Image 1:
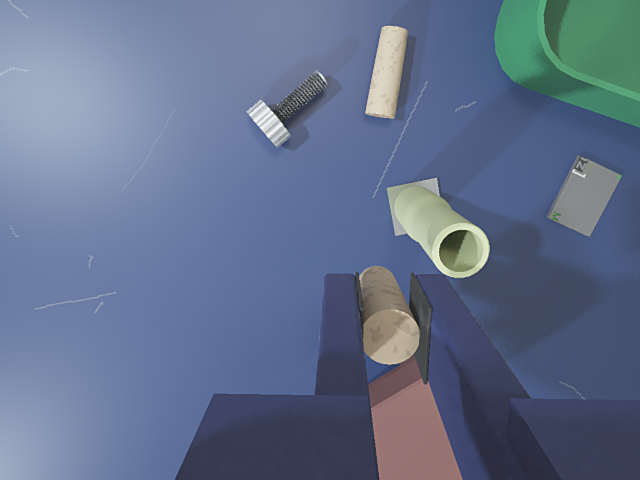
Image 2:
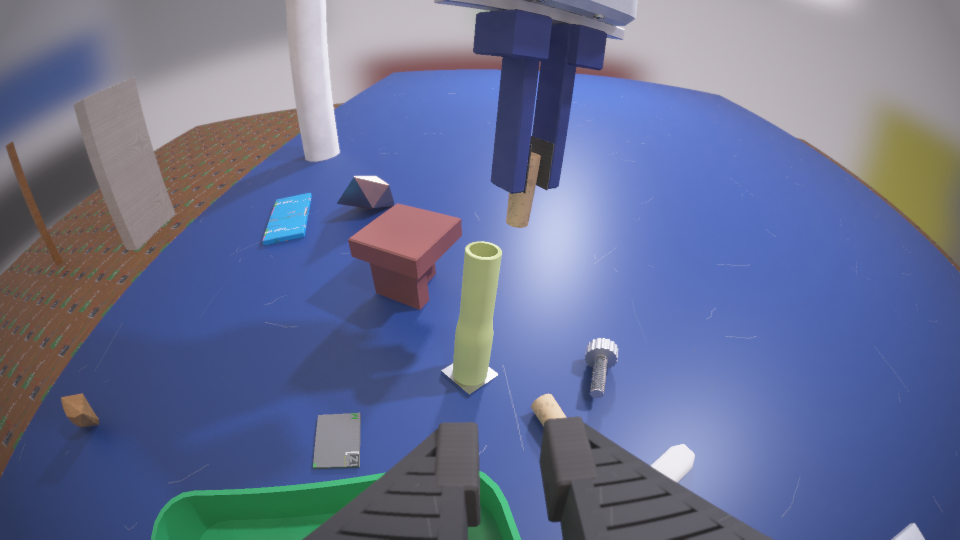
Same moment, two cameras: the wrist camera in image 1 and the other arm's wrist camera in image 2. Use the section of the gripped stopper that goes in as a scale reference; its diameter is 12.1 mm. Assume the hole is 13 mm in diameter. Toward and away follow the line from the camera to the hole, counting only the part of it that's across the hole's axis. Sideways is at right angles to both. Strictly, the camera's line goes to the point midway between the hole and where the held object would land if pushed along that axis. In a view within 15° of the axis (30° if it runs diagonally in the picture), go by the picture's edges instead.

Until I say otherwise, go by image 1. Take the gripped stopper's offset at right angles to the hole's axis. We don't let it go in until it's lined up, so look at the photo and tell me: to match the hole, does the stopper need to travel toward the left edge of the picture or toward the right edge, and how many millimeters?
Toward the right edge, 25.7 mm

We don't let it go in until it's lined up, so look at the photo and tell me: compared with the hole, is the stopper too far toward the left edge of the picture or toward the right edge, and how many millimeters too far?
Toward the left edge, 25.7 mm
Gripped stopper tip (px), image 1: (376, 284)
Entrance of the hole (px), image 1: (461, 251)
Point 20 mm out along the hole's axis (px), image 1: (482, 271)
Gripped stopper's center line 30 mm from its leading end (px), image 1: (387, 328)
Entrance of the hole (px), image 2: (483, 249)
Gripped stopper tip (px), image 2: (517, 222)
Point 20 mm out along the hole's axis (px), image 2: (488, 208)
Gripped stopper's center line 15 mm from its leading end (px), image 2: (521, 194)
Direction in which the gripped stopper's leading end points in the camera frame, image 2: [-0.09, 0.84, 0.53]
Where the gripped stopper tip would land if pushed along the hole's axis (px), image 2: (515, 232)
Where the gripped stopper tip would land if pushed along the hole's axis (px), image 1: (375, 278)

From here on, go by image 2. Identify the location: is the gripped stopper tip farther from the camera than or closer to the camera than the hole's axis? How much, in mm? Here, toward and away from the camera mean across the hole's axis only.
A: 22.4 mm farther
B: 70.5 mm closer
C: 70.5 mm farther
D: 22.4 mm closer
A

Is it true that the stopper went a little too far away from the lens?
Yes
